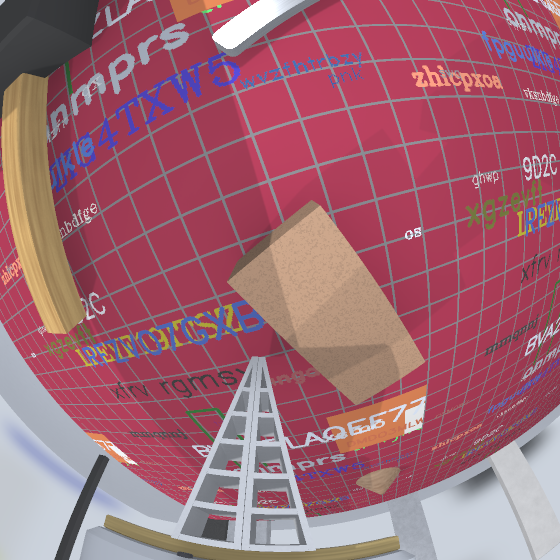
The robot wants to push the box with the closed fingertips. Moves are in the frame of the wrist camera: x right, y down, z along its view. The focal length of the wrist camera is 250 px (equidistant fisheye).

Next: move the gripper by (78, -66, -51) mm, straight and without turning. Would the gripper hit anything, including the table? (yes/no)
yes
